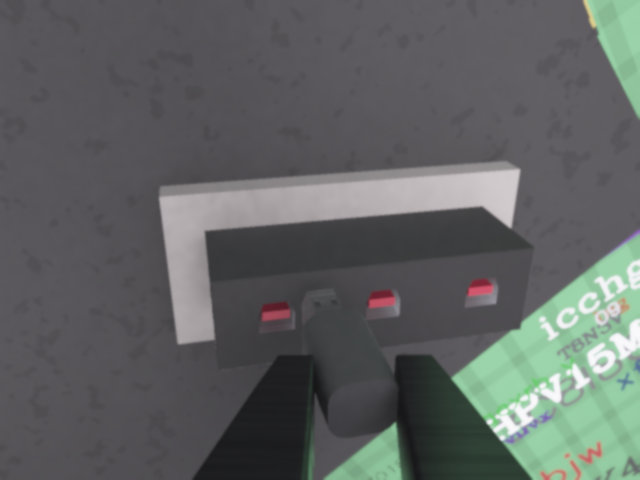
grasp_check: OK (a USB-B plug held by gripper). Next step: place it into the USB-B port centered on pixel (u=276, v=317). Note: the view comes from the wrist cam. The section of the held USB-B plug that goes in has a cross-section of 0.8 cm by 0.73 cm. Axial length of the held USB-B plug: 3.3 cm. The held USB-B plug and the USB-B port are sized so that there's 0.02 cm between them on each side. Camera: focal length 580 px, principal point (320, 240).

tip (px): (319, 304)
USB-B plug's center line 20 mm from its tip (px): (343, 360)
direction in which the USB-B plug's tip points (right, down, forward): [-0.22, -0.42, 0.88]
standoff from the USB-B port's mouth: 9.0 mm
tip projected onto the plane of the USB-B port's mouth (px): (311, 283)
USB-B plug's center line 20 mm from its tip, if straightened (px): (343, 360)
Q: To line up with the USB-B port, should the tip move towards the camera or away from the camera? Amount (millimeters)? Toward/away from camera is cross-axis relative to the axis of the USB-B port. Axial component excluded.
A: away, 5.4 mm
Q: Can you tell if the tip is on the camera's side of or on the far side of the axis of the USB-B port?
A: camera's side
